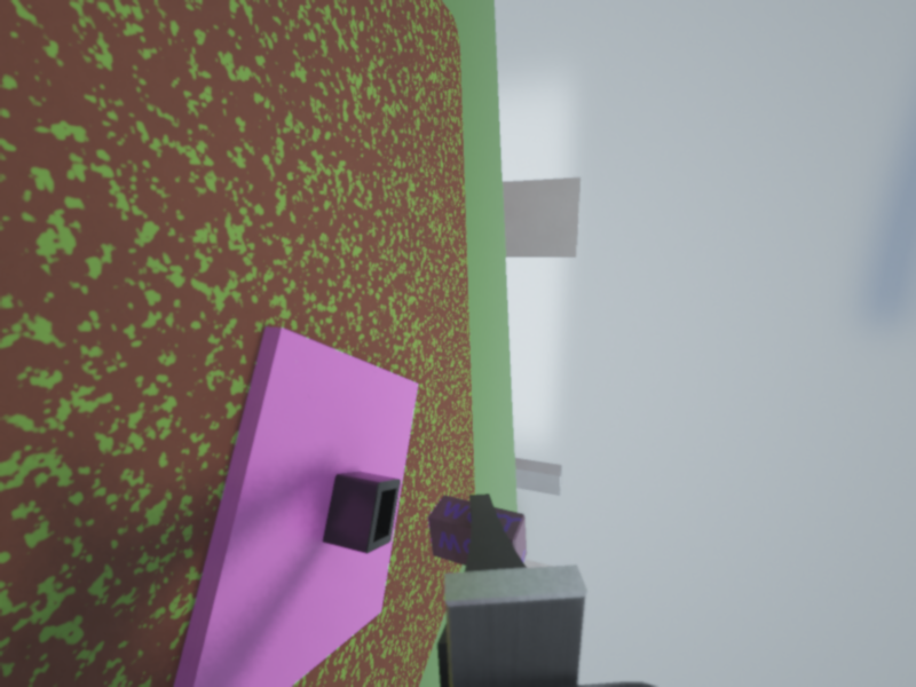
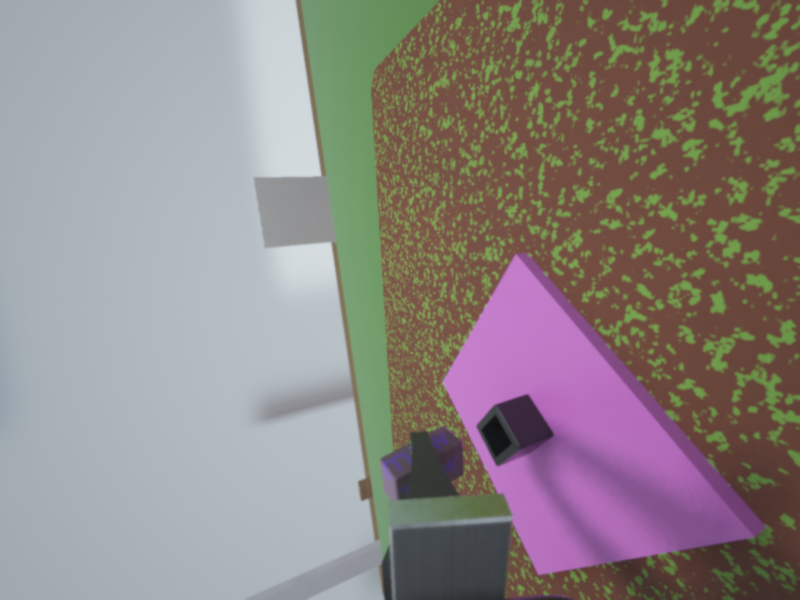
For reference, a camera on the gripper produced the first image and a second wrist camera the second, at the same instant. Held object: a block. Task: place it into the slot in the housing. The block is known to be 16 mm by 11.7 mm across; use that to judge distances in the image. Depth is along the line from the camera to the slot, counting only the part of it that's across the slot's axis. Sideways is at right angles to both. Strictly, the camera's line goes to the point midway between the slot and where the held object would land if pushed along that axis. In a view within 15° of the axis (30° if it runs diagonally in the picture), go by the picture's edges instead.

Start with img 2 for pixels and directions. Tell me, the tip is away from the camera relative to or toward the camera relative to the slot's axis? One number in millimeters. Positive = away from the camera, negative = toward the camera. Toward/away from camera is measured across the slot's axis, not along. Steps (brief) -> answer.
Img 2: tip at (454, 448), slot at (495, 436)
Img 1: tip at (437, 524), slot at (385, 513)
Let g be the gap along the axis, d the offset away from img 2's camera, and s the offset downward in img 2
s ≈ -0.9 mm
In img 2 it looks 17.1 mm out along the axis: 0.86 g + 0.51 d = 17.1
In img 1 it looks -0.4 mm across the axis (down is positive): -1.0 d + 0.03 s = -0.4
Solving: g = 19.7 mm, d = 0.4 mm
Final answer: 0.4
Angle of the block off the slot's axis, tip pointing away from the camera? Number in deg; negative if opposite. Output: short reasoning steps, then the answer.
Tip at (454, 448)
30 mm back along its center line: (389, 485)
If it were straight, that would be at (385, 474)
The difference has a component of 0.7 px toward the camera
At about 0.65 px/mm, that's 0.7 / 0.65 = 1.1 mm
Its tail end leans asin(1.1 / 30) = 2° that way, so its tip points away from the camera
Final answer: 2
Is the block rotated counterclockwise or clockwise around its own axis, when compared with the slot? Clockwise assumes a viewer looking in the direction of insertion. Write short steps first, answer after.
Across its tip, its midline runs from (446, 441) to (463, 457)
Matched to the slot, that would run from (447, 436) to (462, 461)
So it's rolled about 32° counterclockwise
Final answer: counterclockwise
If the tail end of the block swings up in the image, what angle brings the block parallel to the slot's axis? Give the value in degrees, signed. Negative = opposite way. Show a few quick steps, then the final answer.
Tip at (454, 448)
30 mm back along its center line: (389, 485)
If it were straight, that would be at (385, 474)
The difference has a component of 12.0 px down in the image
At about 3.04 px/mm, that's 12.0 / 3.04 = 3.9 mm
Its tail end leans asin(3.9 / 30) = 7° that way, so its tip points up in the image
Final answer: 7
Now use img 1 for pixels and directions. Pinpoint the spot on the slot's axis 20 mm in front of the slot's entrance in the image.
(437, 525)
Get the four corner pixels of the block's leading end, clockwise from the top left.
(442, 496), (446, 530), (432, 552), (427, 516)
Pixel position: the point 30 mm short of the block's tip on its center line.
(520, 547)
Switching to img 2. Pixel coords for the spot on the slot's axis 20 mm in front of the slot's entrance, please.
(455, 451)
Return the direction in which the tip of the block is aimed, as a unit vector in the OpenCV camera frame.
[0.85, -0.24, 0.46]
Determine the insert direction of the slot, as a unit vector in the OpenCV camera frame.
[0.91, -0.15, 0.38]
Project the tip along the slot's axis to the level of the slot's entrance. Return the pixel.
(494, 434)
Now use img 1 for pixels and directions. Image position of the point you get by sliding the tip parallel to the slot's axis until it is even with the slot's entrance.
(386, 513)
